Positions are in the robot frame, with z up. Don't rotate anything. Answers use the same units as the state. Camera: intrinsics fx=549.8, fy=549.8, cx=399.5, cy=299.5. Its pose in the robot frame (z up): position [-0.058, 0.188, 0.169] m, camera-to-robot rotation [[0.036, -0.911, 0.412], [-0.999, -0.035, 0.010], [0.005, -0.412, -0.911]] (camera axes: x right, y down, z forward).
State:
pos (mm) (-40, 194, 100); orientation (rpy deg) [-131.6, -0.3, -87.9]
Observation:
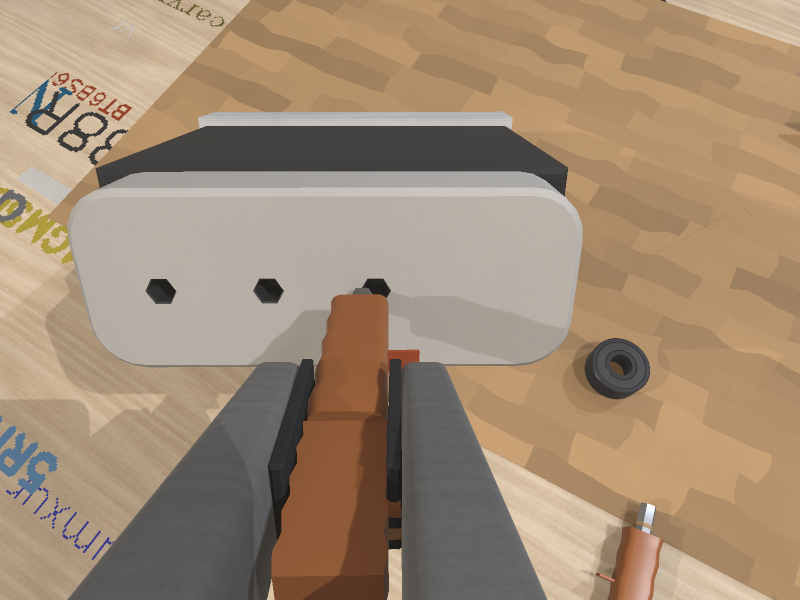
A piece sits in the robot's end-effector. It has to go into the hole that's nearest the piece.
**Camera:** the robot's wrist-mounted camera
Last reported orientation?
[-131.6, -0.3, -87.9]
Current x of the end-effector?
-40
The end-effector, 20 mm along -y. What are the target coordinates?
(-40, 174, 100)
